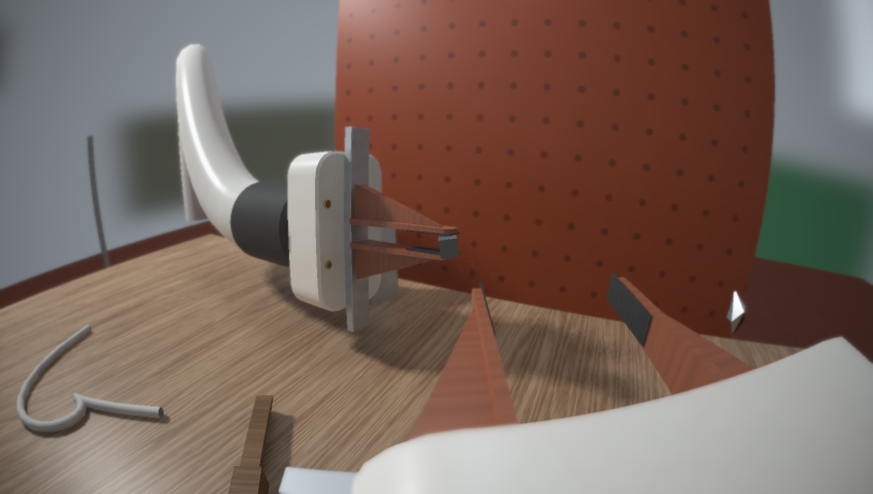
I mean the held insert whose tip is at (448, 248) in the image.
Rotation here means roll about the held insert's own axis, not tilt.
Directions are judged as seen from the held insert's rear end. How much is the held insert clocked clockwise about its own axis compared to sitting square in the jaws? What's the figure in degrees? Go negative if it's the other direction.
8.9

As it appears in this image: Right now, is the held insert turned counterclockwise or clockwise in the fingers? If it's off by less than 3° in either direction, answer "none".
Counterclockwise

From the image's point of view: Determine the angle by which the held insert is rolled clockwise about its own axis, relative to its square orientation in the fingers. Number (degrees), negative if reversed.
-8.9

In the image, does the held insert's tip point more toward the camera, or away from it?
Toward
